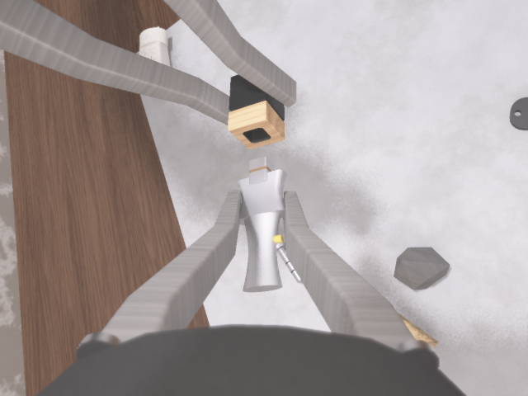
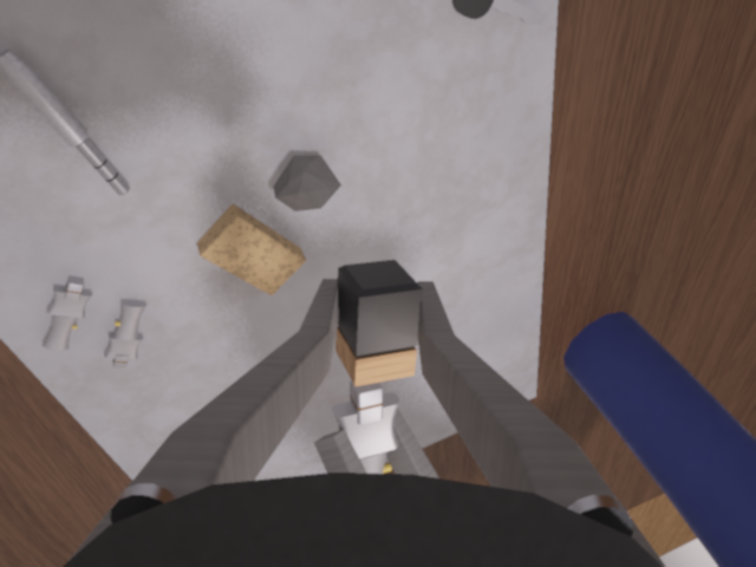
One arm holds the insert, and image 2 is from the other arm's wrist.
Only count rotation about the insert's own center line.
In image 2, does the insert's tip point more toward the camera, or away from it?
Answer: toward
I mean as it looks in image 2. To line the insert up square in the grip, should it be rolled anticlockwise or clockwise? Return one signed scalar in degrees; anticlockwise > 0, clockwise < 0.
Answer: 28
